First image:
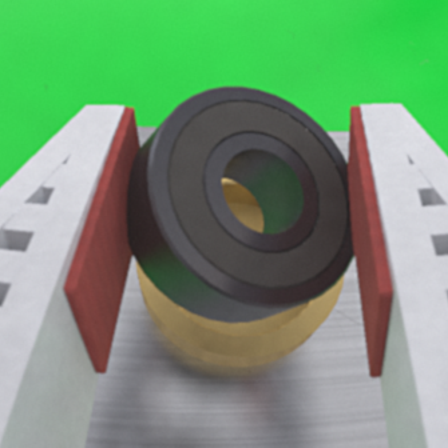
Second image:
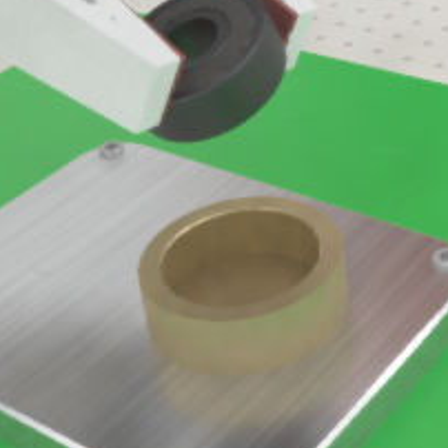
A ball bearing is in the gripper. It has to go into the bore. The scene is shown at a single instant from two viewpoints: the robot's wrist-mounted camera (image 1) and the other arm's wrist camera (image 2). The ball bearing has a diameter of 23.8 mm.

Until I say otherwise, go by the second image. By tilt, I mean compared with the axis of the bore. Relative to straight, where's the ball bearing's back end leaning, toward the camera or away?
It's leaning toward the camera.

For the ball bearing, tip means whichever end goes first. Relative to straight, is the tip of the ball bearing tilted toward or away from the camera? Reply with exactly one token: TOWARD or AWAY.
AWAY

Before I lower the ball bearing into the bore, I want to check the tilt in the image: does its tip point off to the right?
Yes

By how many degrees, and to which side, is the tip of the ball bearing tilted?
17° to the right

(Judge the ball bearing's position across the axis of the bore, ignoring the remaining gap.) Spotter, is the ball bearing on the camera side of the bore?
No
